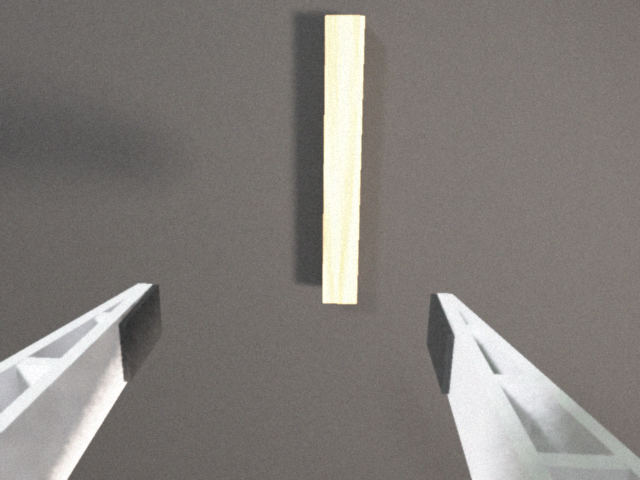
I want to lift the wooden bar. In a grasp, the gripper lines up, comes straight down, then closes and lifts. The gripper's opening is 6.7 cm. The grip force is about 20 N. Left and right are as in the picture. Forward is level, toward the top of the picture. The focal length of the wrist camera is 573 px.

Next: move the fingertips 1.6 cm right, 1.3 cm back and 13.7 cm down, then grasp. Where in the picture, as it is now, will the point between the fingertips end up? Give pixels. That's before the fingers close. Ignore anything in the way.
(349, 223)

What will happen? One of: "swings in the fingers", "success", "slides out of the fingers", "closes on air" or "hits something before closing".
success
